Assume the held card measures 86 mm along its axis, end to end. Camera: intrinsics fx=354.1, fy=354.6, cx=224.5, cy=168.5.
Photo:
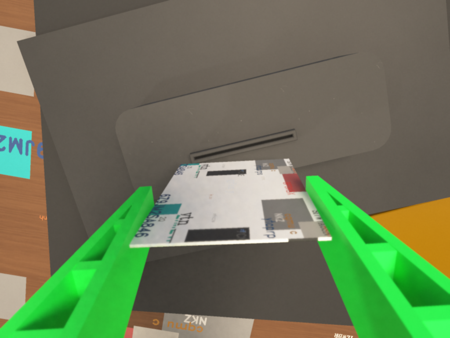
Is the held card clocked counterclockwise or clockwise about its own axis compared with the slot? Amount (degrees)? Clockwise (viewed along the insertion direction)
10 degrees clockwise
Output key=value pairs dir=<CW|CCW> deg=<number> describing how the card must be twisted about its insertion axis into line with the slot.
dir=CCW deg=10
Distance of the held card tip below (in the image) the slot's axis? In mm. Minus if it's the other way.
4.4
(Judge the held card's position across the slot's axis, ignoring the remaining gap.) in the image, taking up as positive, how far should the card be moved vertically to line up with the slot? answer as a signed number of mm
+4.4 mm
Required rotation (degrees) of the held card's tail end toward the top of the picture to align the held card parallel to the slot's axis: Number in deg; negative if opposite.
1
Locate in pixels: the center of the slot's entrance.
(243, 147)
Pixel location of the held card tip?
(234, 162)
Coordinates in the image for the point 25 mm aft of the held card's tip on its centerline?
(233, 176)
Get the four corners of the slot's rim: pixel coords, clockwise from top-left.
(195, 157), (290, 134), (291, 137), (196, 159)
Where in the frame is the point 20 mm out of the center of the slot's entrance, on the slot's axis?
(244, 155)
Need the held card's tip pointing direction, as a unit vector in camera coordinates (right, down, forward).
[0.04, -0.27, 0.96]
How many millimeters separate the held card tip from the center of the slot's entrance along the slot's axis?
Unclear when looking along the axis: about 4 to 25 mm. A side view would help.
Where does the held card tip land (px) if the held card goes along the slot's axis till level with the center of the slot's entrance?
(234, 155)
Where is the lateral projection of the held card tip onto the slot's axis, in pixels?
(244, 153)
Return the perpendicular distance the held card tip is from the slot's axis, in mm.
6.5
